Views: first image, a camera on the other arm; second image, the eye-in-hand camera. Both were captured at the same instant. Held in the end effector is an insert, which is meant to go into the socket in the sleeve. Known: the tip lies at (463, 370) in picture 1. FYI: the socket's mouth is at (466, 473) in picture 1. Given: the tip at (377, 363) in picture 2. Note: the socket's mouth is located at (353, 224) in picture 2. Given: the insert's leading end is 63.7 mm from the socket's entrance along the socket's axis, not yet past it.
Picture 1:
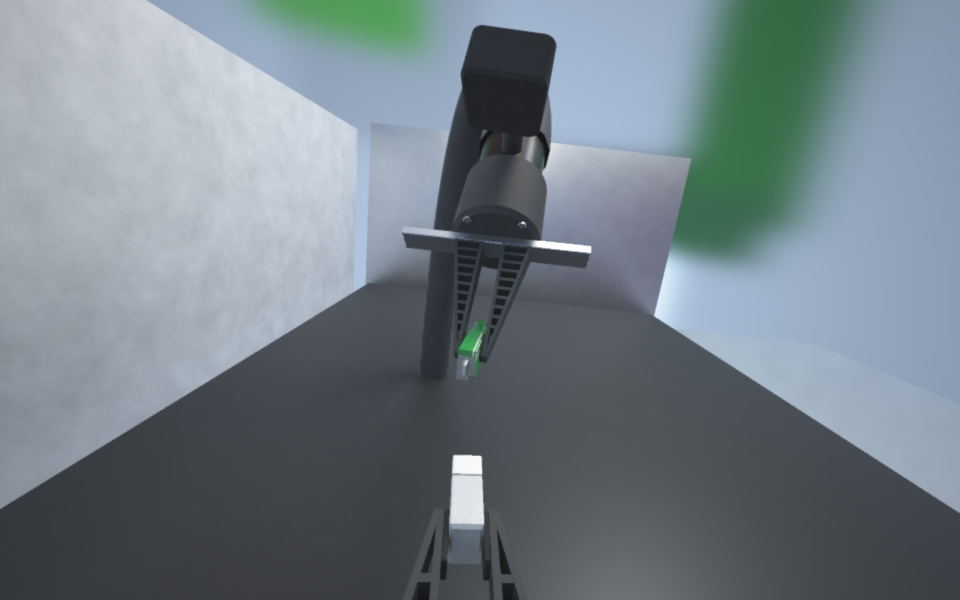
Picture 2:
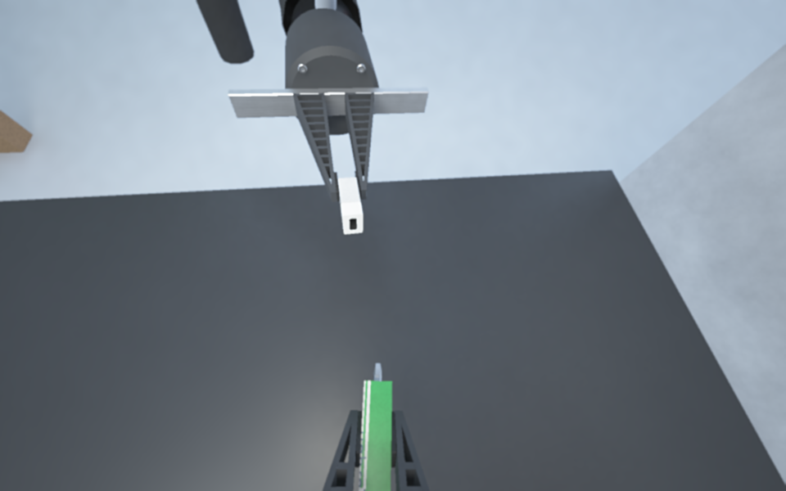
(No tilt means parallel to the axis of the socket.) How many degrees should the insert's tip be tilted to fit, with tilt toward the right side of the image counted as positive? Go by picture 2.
-12°
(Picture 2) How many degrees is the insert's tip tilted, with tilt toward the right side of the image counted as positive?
12°
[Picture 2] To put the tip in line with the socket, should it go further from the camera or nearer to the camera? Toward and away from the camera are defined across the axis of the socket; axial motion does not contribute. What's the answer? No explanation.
nearer
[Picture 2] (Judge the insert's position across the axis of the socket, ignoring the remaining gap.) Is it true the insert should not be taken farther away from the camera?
Yes
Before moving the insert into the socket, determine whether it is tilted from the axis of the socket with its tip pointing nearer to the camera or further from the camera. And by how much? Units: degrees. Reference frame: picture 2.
6 degrees nearer
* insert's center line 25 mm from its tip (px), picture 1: (472, 351)
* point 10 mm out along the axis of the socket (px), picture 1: (466, 450)
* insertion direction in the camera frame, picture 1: [0.03, 0.35, -0.94]
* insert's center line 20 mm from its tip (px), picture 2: (375, 427)
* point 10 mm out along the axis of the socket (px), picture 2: (355, 241)
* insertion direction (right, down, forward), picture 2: [-0.19, -0.84, 0.52]
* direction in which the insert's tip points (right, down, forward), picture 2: [0.01, -0.90, 0.45]
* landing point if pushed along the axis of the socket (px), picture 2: (356, 225)
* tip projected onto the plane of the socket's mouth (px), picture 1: (461, 475)
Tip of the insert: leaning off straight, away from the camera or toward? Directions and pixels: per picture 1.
Toward
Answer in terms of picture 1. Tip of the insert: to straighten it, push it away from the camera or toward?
Away
